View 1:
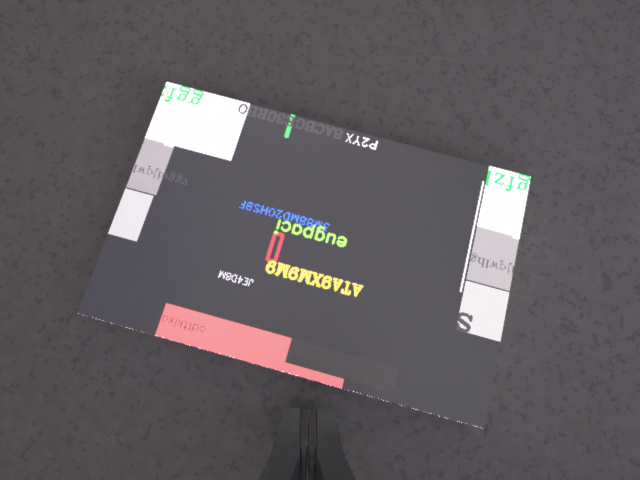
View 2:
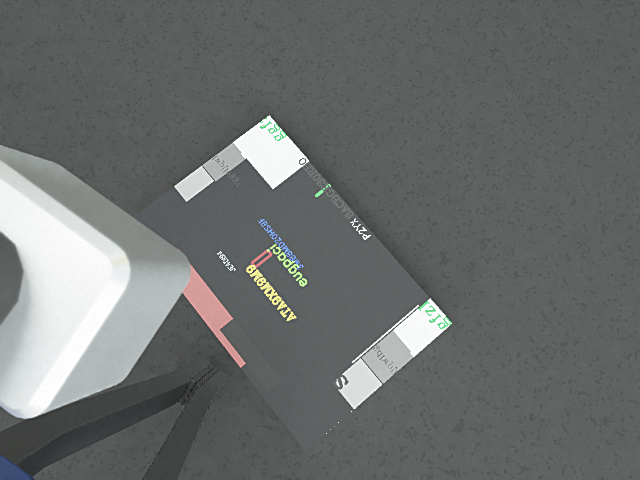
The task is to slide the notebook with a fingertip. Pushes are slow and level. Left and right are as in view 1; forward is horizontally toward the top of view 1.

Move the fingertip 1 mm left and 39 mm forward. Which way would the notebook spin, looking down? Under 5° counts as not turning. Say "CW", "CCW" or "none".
none

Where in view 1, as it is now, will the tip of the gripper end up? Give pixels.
(307, 312)
